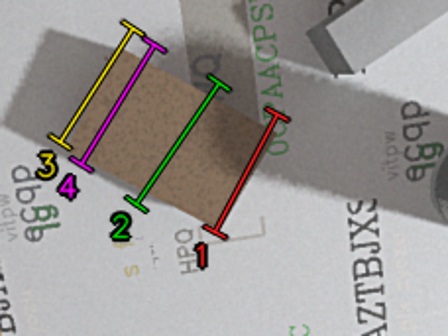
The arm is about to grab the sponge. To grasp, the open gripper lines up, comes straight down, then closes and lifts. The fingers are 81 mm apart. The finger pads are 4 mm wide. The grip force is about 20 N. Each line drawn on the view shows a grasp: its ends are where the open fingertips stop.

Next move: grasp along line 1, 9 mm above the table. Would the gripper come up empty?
Yes.
